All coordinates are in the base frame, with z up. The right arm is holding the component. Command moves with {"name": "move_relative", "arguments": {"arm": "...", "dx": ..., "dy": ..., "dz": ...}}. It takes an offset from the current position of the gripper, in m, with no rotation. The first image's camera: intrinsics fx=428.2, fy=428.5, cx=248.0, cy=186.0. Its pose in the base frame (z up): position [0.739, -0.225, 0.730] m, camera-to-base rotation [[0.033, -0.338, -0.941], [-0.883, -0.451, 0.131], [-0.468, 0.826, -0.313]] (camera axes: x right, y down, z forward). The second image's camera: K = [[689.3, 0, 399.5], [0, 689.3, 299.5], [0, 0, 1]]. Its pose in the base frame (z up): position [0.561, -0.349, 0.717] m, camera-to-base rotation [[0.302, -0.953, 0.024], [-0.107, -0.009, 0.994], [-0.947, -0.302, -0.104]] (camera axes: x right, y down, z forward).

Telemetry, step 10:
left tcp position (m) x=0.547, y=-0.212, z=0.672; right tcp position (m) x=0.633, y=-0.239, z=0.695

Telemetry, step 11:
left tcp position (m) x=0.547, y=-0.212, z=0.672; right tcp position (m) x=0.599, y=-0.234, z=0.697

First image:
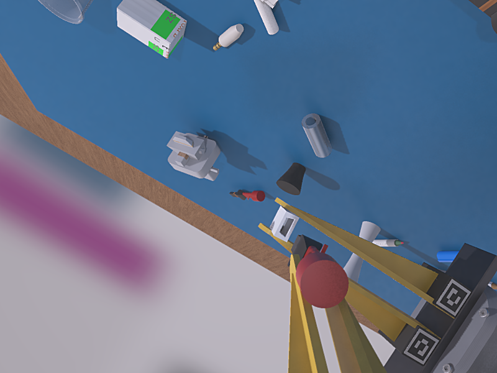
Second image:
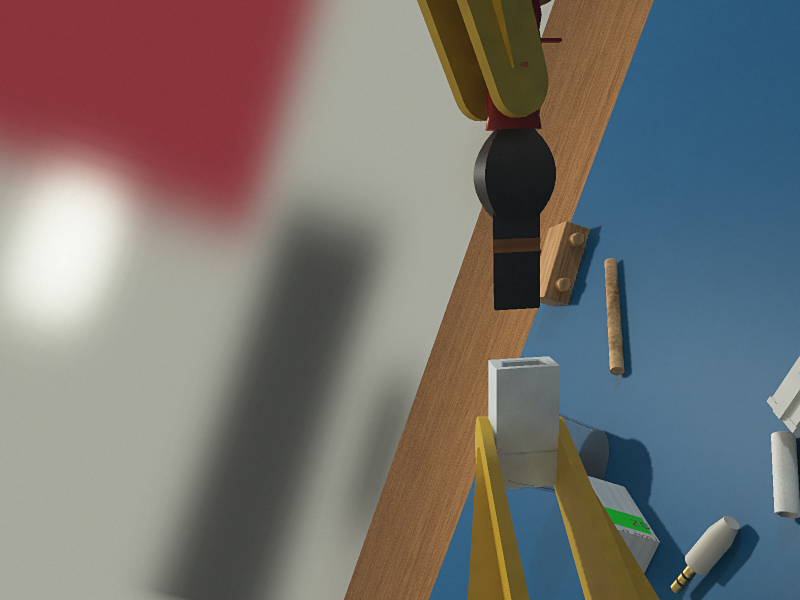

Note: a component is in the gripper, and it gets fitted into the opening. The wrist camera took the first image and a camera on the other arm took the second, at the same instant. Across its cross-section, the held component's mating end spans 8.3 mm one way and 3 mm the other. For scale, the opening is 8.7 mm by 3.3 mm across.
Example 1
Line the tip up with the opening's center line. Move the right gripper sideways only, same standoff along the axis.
{"name": "move_relative", "arguments": {"arm": "right", "dx": 0.002, "dy": 0.005, "dz": -0.003}}
